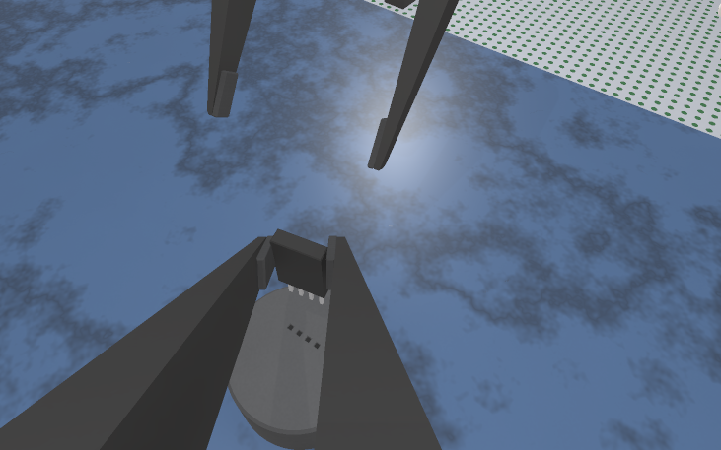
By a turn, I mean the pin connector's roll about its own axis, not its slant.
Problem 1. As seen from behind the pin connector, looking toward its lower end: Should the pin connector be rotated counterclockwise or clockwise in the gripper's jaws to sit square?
counterclockwise
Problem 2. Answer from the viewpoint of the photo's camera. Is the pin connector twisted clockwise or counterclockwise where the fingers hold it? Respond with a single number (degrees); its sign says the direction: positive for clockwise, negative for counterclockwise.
23
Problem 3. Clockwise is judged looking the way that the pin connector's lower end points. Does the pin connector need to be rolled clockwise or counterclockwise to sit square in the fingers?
counterclockwise
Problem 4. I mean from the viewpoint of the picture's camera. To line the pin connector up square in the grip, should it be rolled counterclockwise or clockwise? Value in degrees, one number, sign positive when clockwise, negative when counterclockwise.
-23
